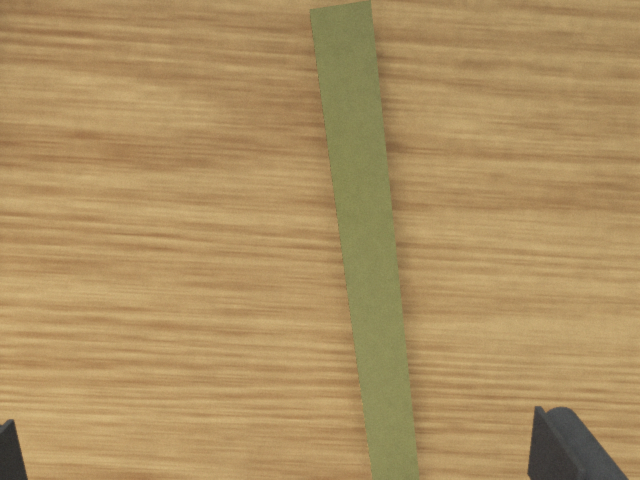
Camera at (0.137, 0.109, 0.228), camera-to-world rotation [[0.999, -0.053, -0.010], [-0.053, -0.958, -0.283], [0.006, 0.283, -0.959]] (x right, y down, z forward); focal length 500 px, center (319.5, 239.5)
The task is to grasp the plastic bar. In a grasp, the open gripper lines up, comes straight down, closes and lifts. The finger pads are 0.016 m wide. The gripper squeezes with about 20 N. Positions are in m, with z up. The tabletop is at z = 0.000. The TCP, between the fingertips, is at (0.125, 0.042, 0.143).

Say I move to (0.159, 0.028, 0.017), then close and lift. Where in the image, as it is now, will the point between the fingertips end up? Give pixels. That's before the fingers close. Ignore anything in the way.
(376, 277)

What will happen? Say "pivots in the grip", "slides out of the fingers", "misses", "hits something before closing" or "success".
success
